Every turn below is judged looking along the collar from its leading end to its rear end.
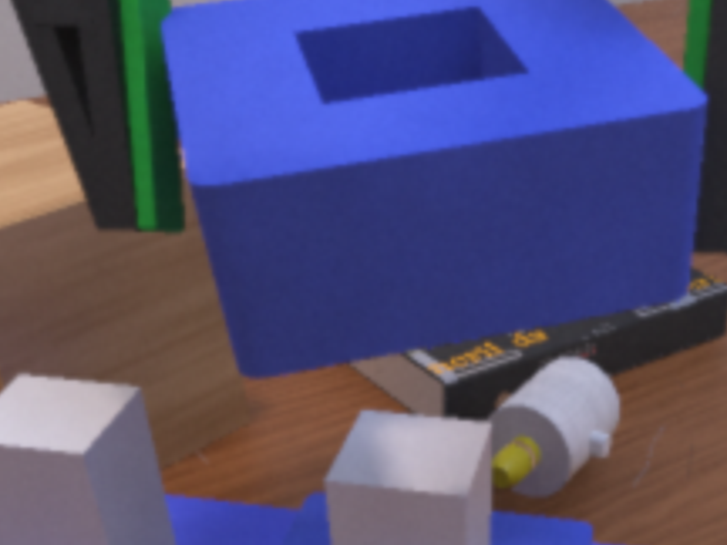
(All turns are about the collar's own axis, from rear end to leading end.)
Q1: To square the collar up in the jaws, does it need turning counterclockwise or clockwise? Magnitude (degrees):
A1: 25° counterclockwise
